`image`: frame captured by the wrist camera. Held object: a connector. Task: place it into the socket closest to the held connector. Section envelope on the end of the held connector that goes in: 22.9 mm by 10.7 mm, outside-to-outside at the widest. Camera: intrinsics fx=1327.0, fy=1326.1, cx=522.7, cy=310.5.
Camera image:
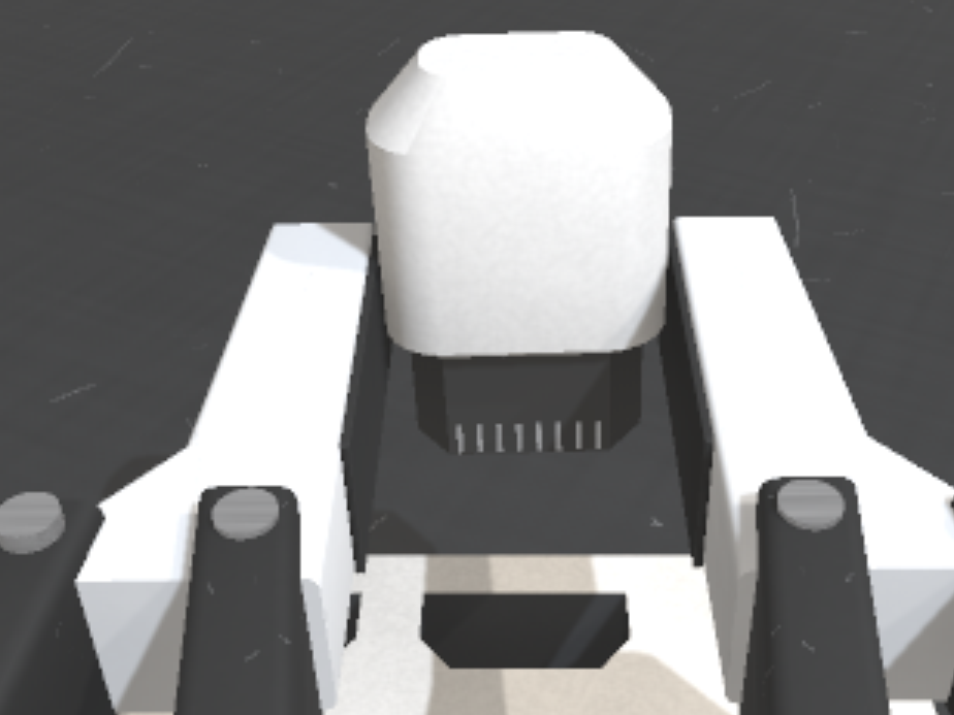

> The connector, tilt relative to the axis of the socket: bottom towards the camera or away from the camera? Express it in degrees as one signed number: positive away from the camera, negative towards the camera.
1.1

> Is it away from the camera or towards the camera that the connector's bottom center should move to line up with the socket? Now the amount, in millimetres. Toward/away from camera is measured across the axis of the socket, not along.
Towards, 4 mm

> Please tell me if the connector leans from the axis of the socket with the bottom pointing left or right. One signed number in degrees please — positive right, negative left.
2.1

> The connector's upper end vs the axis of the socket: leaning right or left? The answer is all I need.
Left
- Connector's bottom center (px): (529, 420)
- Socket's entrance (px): (525, 630)
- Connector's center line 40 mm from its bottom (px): (517, 62)
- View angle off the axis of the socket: 43.2°
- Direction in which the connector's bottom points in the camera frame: [0.03, 0.83, 0.56]
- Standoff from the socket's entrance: 26 mm
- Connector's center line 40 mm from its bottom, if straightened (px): (533, 58)
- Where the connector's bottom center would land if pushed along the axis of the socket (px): (526, 601)
